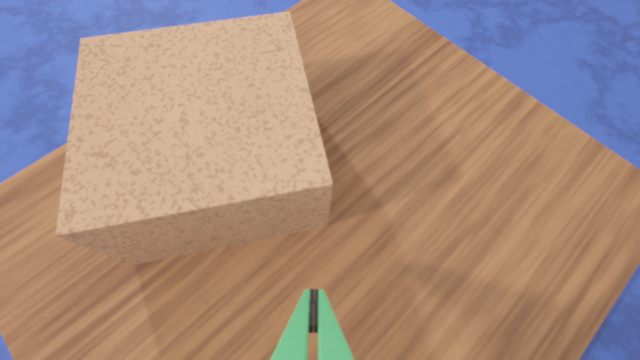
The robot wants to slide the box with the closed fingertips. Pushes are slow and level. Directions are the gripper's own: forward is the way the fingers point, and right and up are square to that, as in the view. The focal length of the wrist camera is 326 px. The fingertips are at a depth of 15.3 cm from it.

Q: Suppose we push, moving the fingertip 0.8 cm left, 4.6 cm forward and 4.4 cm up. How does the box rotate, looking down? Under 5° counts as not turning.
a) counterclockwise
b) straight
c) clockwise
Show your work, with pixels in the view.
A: The push goes from (314, 292) to (302, 171).
In the view, it goes mostly up.
The center of mass is at (212, 138). Projected to the push's height, it's at (206, 128).
The push's line passes right of the center of mass.
Pushing up, right of the center of mass, turns it counterclockwise.
Answer: a

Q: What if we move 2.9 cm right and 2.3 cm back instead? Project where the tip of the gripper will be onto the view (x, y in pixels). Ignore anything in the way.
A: (384, 332)

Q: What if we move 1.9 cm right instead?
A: (354, 293)

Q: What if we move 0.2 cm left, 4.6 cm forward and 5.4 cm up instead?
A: (312, 154)

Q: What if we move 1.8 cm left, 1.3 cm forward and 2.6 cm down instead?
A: (280, 313)
